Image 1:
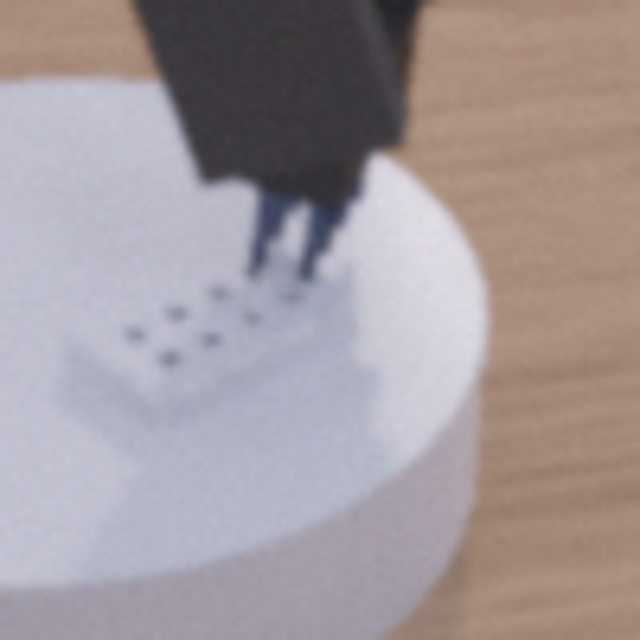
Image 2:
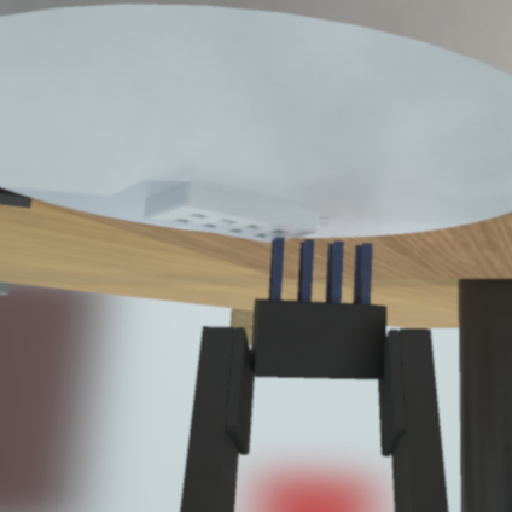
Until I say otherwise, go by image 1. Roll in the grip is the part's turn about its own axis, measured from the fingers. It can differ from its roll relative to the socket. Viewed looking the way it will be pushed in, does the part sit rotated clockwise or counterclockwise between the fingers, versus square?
clockwise
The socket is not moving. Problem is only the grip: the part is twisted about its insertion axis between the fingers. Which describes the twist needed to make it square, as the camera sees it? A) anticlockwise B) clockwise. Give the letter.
A
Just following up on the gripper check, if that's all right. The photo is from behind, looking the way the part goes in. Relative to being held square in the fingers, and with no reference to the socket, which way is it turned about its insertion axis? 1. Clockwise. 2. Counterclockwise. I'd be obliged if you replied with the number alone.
1
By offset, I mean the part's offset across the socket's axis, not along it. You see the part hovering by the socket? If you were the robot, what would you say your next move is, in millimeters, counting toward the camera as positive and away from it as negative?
+13.4 mm
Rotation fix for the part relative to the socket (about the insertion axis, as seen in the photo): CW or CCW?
CW
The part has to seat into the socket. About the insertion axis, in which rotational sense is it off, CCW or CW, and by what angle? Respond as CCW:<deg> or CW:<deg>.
CCW:29
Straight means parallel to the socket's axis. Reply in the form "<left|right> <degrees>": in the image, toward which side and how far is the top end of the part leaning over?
right 6
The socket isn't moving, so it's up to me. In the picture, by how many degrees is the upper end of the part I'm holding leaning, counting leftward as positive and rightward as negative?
-6°
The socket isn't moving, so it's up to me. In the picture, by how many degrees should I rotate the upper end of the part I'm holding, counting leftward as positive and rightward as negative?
6°
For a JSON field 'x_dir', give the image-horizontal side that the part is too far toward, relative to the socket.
right
